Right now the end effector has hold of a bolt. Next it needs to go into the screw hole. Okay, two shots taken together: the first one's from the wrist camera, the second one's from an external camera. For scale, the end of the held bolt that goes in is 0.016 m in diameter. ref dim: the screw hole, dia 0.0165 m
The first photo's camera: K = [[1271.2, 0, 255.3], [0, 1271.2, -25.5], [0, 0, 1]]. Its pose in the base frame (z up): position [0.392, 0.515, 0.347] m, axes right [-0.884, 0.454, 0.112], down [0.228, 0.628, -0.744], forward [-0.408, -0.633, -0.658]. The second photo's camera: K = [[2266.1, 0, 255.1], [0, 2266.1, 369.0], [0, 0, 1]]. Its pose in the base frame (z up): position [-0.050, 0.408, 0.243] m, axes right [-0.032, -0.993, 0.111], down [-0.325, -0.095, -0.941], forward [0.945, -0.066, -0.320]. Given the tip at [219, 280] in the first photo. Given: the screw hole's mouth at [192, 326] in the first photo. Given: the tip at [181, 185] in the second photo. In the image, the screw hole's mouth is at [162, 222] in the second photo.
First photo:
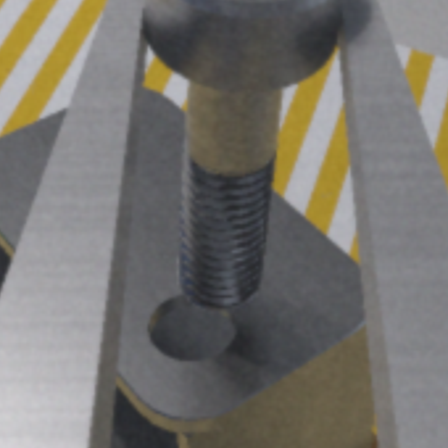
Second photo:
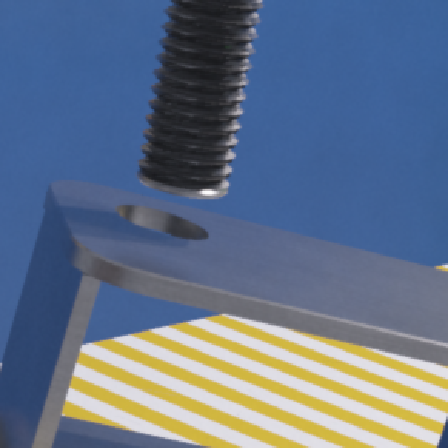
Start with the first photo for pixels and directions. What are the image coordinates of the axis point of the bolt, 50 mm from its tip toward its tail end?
[236, 81]
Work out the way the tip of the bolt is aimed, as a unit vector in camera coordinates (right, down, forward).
[-0.07, 0.79, 0.61]
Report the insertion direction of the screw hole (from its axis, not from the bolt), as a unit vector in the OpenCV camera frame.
[0.00, 0.84, 0.54]
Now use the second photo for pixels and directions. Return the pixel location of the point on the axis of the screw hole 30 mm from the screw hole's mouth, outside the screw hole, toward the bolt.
[213, 53]
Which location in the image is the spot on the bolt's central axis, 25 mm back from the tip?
[208, 37]
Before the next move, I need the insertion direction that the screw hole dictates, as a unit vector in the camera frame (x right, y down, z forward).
[-0.29, 0.92, 0.27]
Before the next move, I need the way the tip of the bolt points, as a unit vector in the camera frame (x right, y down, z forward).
[-0.18, 0.93, 0.31]
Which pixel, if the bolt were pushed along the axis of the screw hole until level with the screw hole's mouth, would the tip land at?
[167, 232]
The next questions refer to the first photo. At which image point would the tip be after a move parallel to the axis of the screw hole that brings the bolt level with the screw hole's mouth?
[220, 311]
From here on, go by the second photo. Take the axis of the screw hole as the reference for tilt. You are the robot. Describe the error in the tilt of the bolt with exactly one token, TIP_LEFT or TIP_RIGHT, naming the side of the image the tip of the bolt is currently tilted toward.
TIP_RIGHT
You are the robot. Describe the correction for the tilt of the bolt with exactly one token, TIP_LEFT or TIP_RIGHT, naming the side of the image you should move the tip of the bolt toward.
TIP_LEFT
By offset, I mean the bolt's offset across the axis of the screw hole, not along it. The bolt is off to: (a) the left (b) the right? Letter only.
b
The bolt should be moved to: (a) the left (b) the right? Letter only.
a
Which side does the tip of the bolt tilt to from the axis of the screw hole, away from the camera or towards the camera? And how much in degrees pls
Away, 2°
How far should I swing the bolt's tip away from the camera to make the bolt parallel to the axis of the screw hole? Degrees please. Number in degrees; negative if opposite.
-2
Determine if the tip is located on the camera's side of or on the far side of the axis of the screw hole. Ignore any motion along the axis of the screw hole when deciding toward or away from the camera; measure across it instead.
Camera's side
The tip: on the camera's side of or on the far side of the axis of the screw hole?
Camera's side
